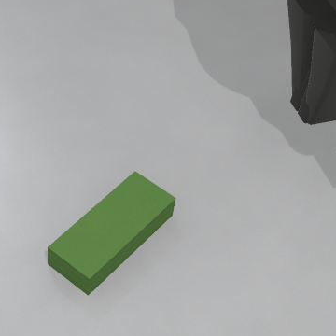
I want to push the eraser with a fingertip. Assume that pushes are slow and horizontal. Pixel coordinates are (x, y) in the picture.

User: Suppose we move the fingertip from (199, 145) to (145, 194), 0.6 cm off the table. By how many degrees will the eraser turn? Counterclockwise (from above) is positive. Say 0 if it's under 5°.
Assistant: 0
